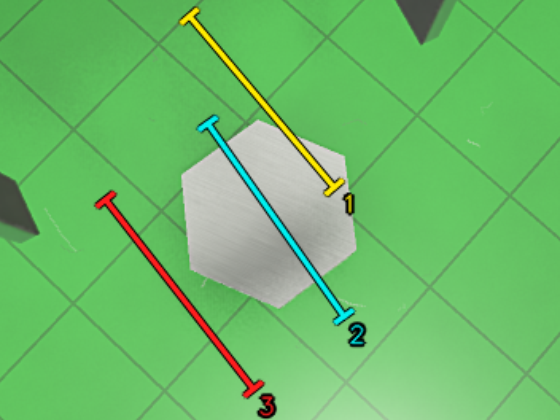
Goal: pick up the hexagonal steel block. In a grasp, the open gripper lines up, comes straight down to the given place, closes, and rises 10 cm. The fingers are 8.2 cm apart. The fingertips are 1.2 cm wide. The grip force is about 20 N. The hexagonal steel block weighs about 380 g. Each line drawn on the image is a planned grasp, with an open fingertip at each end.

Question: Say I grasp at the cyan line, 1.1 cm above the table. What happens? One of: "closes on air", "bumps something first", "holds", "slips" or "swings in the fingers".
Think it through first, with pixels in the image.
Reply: Open fingertips: (207, 123) and (344, 316)
Way in: clear.
The fingers overlap it by 0.7 cm from their tips.
Width at the pads: 5.5 cm
Once gripped, the pads press on it head-on.
Weight: about 380 g
Center of mass: (269, 215), 0.1 cm horizontally from the middle of where it's gripped
The pads can hold that.
Answer: holds
